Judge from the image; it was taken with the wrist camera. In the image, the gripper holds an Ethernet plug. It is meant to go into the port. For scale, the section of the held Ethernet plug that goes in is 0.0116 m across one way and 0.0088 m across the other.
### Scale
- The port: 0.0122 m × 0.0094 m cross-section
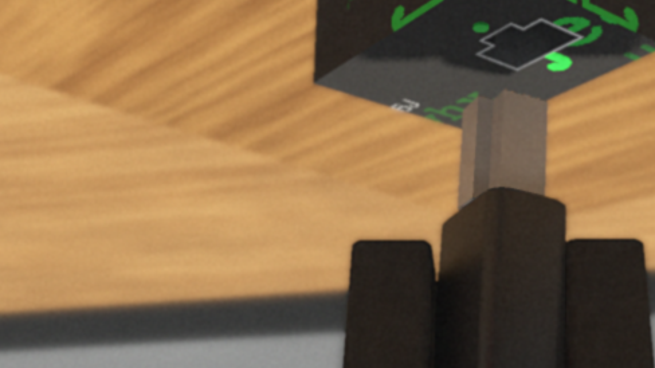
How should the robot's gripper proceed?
Tilt the Ethernet plug's back end 4 degrees to the right and 4 degrees away from the viewer, pivoting on its tip. Twist it 15 degrees clockwise, as seen from its back end. Shift the Ethernet plug 3.3 mm to the right and 4.1 mm toward the viewer. Then guide it straight in.
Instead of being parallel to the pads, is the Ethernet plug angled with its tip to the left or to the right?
Right
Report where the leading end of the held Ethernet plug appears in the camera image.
(506, 111)
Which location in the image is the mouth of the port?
(528, 45)
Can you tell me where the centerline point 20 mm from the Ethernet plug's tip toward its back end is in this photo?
(500, 248)
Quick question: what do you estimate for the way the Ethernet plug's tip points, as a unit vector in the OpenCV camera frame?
[0.04, -0.93, 0.35]
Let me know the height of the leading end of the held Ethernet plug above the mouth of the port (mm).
7.8
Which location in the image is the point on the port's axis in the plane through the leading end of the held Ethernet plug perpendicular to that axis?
(530, 98)
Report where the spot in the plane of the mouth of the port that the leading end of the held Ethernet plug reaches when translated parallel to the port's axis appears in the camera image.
(505, 60)
